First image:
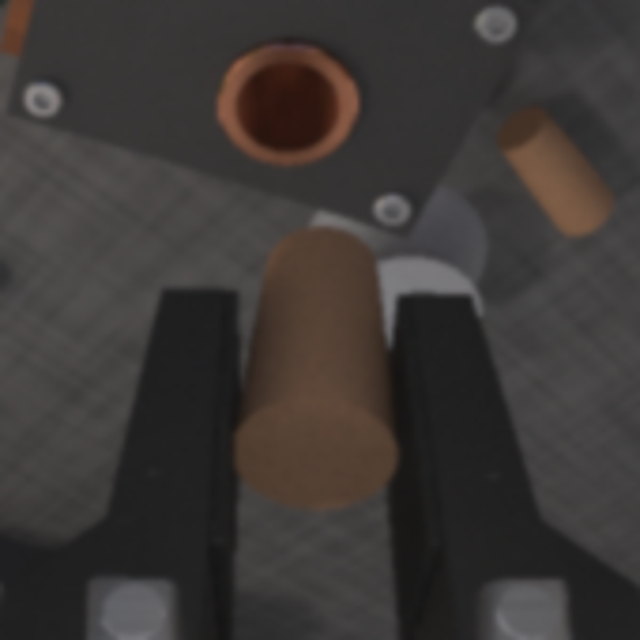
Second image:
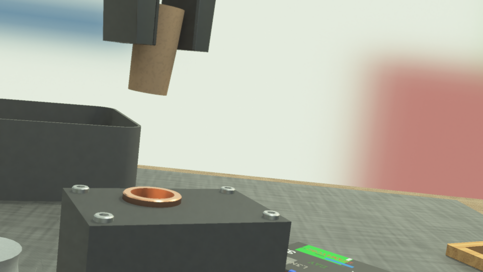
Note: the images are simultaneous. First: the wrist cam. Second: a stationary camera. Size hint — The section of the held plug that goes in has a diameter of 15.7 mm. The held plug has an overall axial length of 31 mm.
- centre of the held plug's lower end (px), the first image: [322, 272]
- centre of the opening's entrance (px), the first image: [287, 108]
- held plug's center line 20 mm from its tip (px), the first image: [317, 382]
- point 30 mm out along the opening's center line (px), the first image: [288, 218]
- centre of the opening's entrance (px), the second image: [152, 193]
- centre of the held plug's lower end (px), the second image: [147, 92]
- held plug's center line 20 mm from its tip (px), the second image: [156, 36]
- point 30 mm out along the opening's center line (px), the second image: [160, 113]
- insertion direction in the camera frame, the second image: [-0.11, 0.98, 0.13]
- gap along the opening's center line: 37 mm
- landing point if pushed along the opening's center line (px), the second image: [137, 192]
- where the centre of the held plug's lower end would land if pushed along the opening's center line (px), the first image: [315, 126]
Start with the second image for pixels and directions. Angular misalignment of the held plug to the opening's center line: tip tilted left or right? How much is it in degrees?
3.9° left
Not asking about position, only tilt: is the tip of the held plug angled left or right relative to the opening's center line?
left
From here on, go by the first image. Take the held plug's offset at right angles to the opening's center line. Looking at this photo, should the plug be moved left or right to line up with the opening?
It should be moved left.
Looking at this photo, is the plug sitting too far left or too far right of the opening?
It's sitting too far right.
